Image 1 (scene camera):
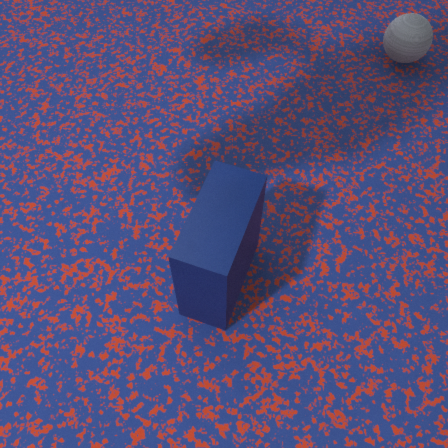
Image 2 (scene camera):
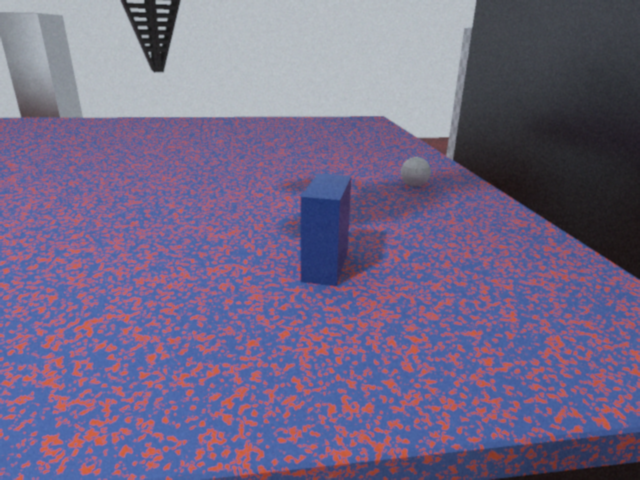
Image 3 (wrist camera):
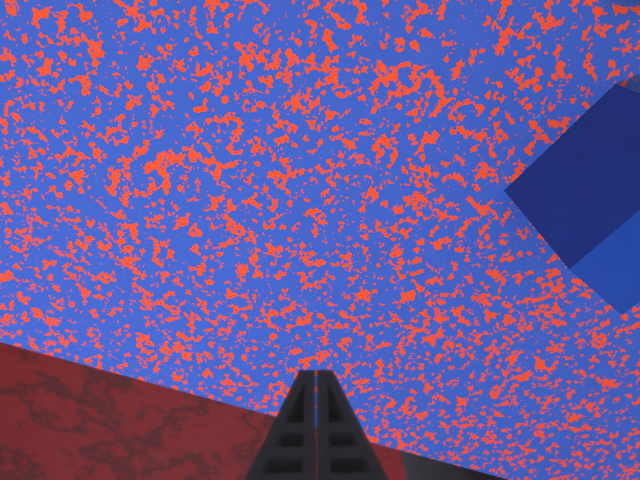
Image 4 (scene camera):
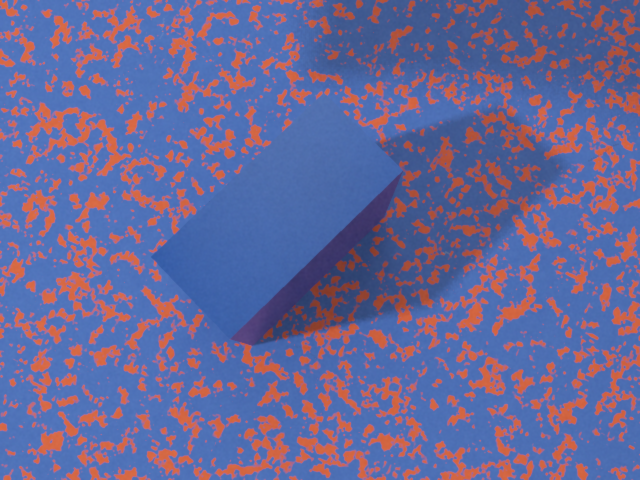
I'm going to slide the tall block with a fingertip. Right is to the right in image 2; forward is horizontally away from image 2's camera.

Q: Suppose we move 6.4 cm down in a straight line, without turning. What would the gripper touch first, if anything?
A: Nothing
